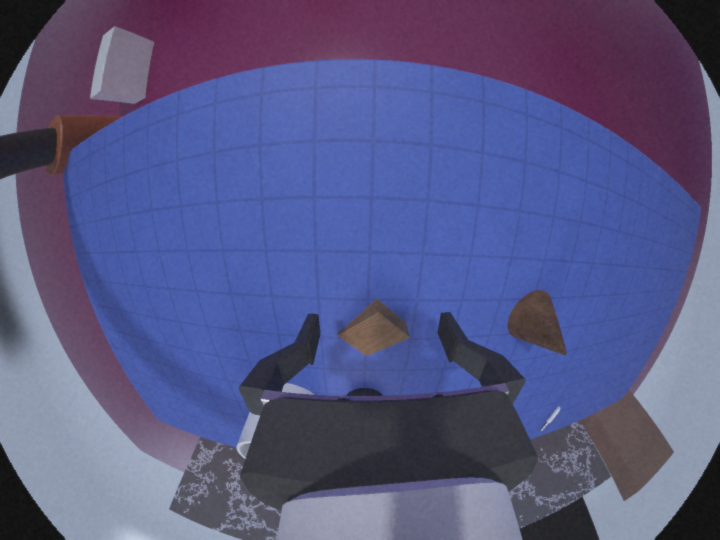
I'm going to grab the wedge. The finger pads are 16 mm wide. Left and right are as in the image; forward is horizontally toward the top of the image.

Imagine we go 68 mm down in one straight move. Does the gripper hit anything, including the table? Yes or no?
Yes
